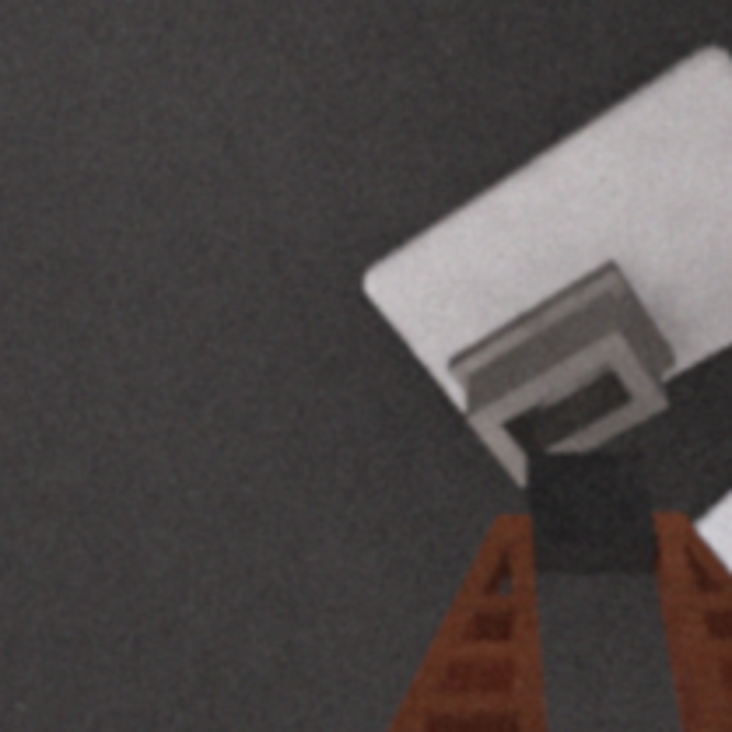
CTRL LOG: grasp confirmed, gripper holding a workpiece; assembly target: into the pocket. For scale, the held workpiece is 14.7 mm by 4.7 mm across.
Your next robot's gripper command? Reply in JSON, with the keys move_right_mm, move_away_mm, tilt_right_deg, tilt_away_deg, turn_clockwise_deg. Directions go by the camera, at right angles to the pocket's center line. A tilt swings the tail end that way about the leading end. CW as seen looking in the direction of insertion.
{"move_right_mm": -1.2, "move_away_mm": -2.5, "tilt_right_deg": 0, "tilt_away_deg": 2, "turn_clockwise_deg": -34}
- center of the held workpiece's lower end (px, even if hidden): (582, 465)
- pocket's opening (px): (567, 412)
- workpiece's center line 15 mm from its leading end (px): (591, 533)
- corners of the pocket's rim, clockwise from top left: (499, 424), (608, 361), (635, 400), (528, 460)
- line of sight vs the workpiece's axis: 33°
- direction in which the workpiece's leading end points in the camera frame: [-0.03, -0.63, 0.78]

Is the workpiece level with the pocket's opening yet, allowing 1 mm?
no
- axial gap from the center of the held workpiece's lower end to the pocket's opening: 9 mm
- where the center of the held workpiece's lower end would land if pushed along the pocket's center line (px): (577, 426)
